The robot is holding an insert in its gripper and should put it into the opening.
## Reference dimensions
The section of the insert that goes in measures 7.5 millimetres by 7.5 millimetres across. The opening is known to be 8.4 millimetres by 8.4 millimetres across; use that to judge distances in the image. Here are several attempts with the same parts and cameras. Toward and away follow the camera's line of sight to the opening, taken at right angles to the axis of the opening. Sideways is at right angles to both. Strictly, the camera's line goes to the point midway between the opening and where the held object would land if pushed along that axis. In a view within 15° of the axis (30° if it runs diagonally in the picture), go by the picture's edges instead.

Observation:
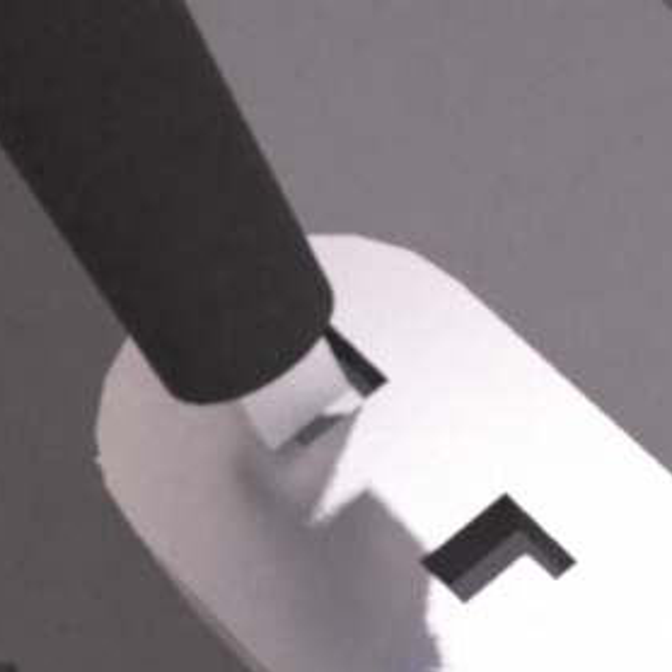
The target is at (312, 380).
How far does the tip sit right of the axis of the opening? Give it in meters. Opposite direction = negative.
-0.0024

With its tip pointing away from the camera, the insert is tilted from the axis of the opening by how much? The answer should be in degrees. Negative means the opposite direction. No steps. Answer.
-8

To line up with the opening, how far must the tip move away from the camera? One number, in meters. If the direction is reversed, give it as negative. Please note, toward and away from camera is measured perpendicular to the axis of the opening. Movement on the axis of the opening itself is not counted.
+0.0007
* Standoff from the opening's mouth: 0.0007 m

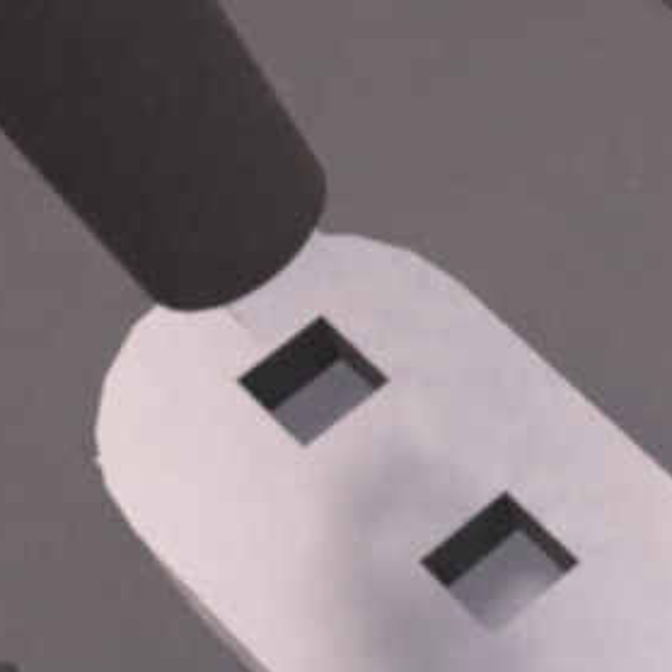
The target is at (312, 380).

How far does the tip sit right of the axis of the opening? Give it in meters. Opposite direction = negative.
+0.0006

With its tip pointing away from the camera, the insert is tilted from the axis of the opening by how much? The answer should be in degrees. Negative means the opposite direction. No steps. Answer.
+2

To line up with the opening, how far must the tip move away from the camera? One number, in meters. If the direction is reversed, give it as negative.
+0.0022
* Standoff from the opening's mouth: 0.0154 m

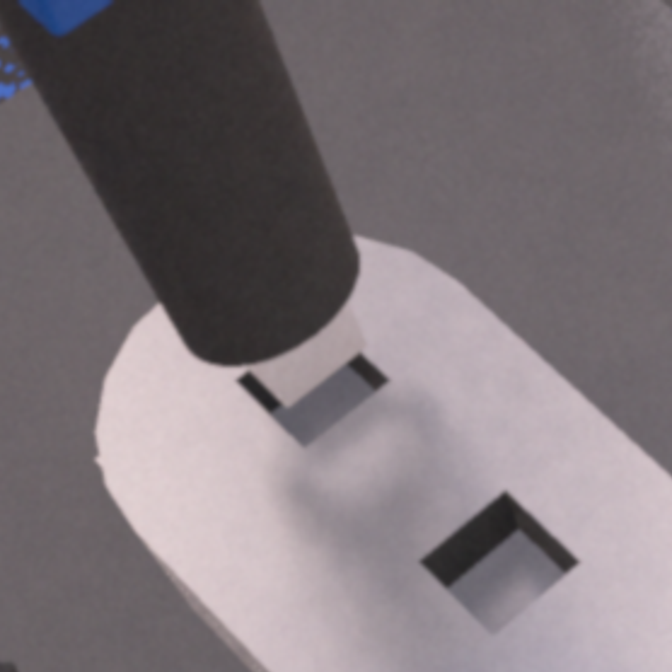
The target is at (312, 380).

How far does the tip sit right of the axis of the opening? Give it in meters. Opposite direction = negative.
0.0000

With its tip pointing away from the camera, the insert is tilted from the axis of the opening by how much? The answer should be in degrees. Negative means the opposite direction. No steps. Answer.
0

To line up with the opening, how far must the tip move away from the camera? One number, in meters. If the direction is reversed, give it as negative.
0.0000
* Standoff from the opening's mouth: 0.0044 m

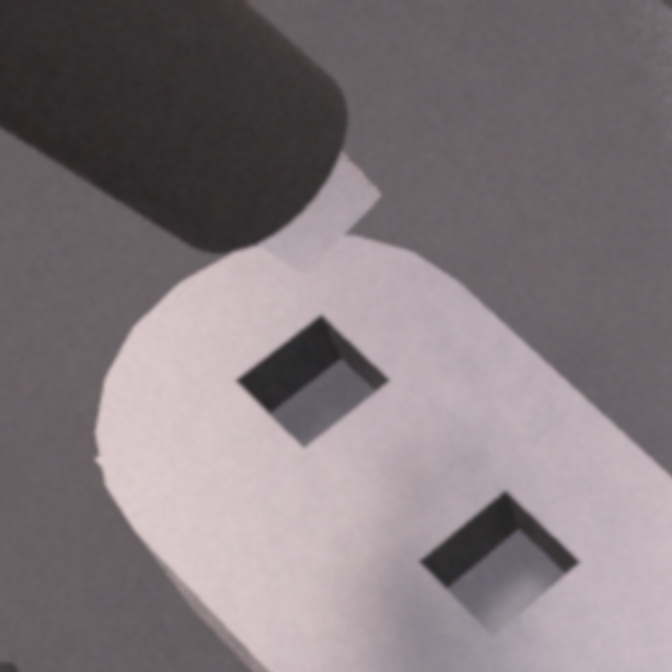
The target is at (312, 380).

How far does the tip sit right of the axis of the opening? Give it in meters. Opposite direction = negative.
+0.0051

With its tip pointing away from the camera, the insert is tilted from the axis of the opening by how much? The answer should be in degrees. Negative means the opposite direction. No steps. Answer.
+8
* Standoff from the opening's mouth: 0.0193 m

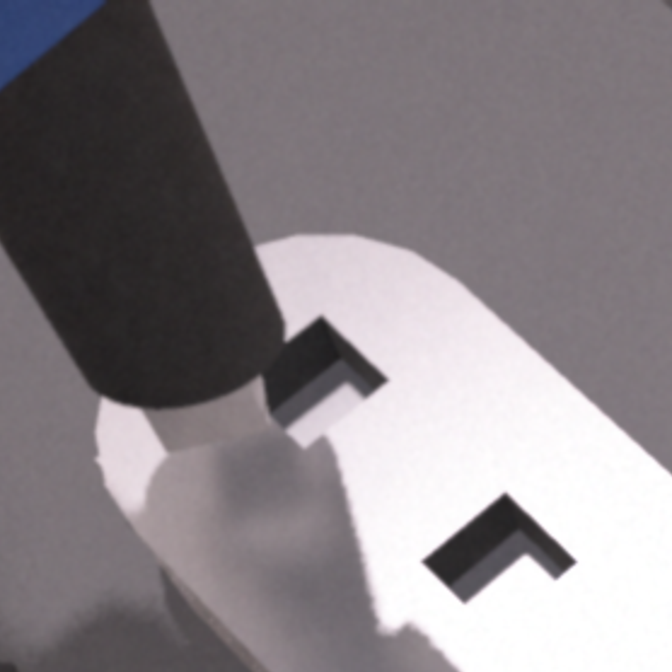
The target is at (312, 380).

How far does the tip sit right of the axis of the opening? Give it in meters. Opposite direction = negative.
-0.0071

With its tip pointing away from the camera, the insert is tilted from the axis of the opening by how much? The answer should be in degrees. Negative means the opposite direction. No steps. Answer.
0

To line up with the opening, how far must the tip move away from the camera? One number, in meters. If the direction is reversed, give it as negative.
+0.0019
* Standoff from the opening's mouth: 0.0055 m

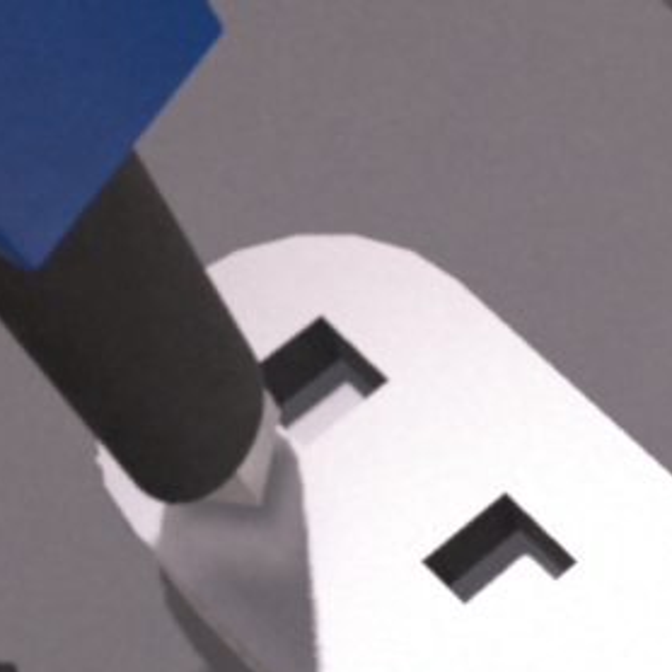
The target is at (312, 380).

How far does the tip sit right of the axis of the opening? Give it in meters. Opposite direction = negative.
-0.0085

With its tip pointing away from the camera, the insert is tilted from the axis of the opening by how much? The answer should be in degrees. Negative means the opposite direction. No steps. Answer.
+4

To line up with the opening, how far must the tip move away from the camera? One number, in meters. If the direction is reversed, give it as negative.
+0.0039
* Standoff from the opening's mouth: 0.0019 m

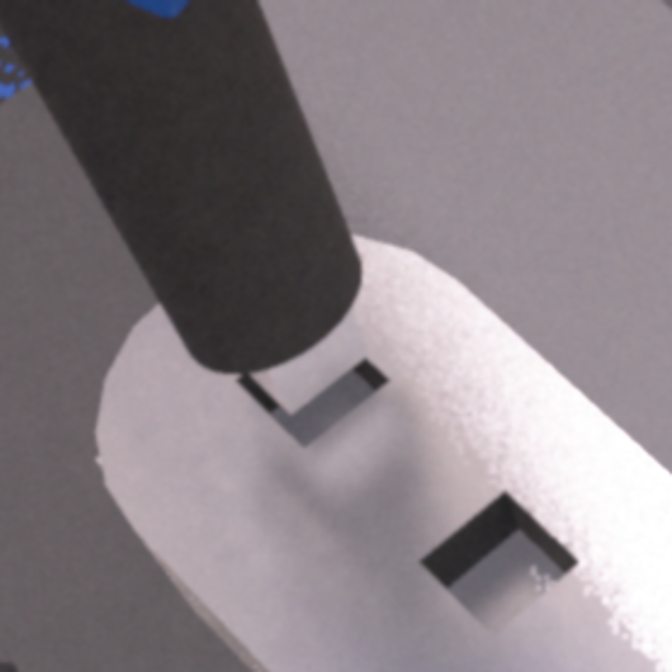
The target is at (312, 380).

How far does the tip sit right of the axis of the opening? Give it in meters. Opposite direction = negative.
0.0000

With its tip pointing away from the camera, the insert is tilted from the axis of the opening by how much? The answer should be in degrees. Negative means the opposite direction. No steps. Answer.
0

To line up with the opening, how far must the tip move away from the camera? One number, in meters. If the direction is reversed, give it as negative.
-0.0003
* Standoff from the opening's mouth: 0.0030 m

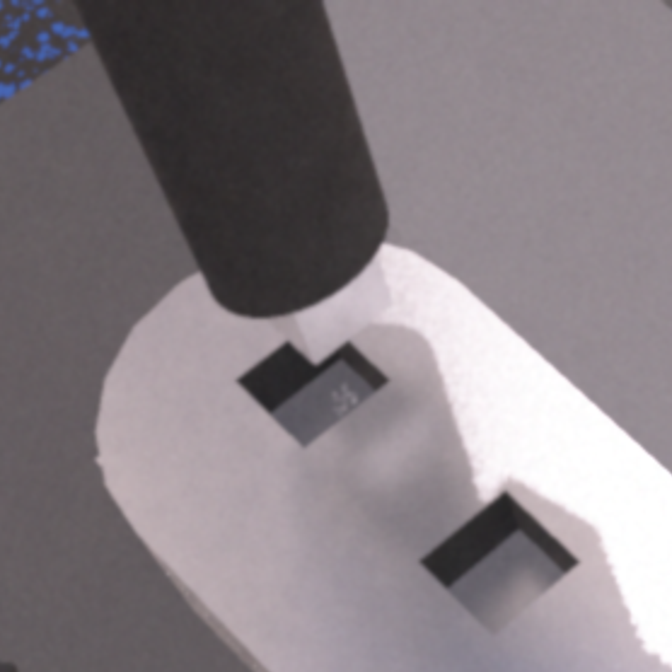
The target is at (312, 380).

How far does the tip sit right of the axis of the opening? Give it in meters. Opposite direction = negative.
+0.0029

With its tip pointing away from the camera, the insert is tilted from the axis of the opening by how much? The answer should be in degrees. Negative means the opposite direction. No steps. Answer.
-2

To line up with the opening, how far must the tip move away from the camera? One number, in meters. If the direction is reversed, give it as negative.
-0.0010
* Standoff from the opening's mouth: 0.0065 m
